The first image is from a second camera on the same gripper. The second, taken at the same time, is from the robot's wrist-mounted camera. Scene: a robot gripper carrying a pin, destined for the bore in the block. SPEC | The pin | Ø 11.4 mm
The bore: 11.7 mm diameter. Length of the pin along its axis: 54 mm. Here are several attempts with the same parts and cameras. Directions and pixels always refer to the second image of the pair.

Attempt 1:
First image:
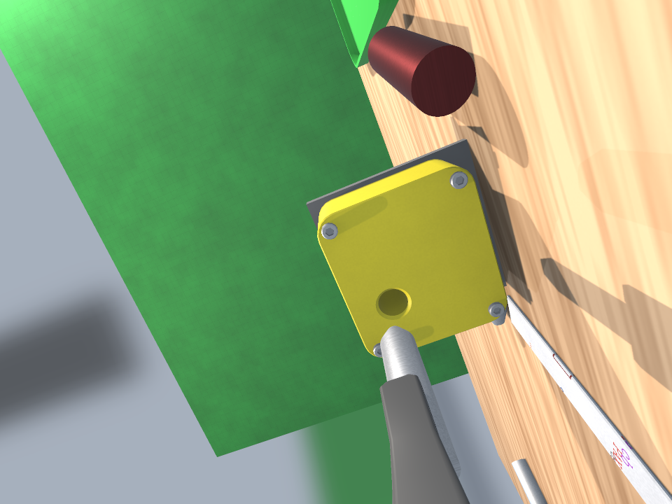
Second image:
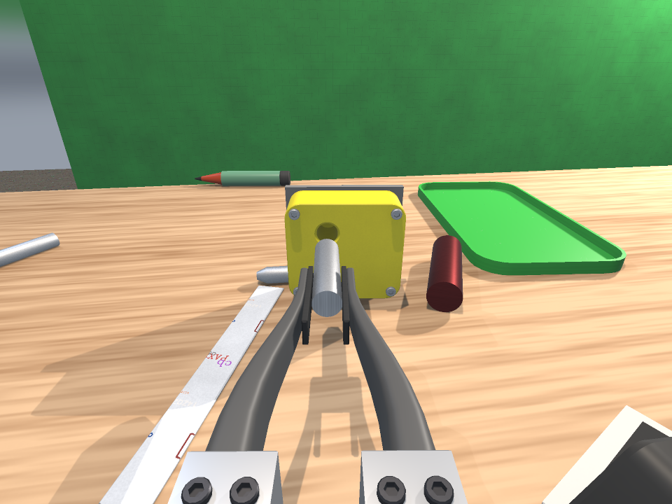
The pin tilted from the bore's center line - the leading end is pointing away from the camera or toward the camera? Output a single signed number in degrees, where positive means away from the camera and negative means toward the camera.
+1
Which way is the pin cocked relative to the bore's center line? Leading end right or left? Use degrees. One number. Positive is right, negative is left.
-1
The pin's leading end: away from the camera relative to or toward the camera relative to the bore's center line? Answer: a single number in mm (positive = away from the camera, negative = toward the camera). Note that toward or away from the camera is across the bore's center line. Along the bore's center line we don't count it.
-2.9

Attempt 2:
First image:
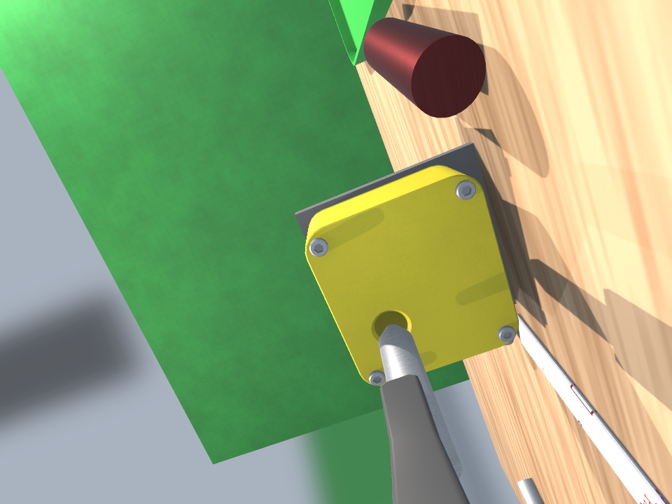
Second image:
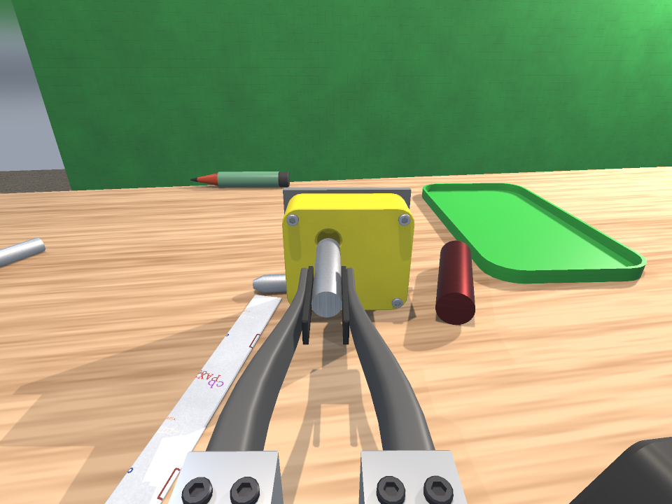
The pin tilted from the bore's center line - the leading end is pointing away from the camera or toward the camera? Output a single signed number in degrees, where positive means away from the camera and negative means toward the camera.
0
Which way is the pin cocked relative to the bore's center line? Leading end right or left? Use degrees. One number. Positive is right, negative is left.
0
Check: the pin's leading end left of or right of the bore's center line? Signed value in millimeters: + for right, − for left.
0.0
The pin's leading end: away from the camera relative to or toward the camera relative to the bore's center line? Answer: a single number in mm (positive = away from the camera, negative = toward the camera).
0.0
